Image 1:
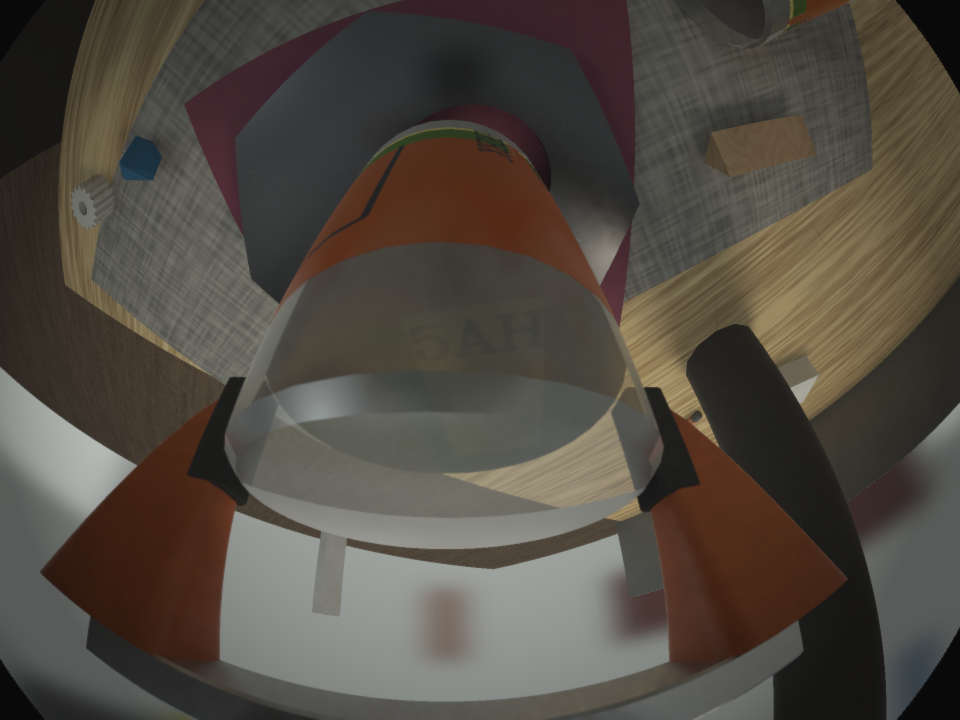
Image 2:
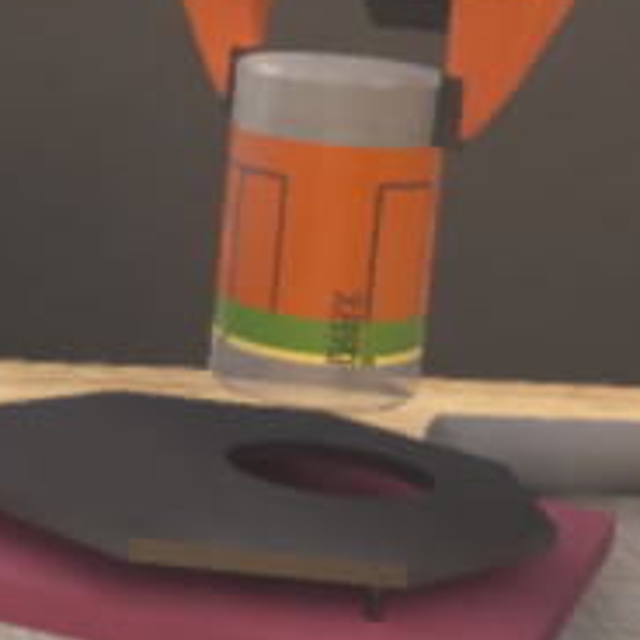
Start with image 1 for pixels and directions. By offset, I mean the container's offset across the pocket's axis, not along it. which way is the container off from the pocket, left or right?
left

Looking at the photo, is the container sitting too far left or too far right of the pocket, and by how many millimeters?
Too far left, 8.0 mm

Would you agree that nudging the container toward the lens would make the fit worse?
No

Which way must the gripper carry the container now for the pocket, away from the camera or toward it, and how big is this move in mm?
Toward the camera, 1.5 mm.

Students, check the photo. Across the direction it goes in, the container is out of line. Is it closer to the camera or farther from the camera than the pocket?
Farther

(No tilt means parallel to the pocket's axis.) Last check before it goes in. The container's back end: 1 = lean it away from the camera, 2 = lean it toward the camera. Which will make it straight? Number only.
2
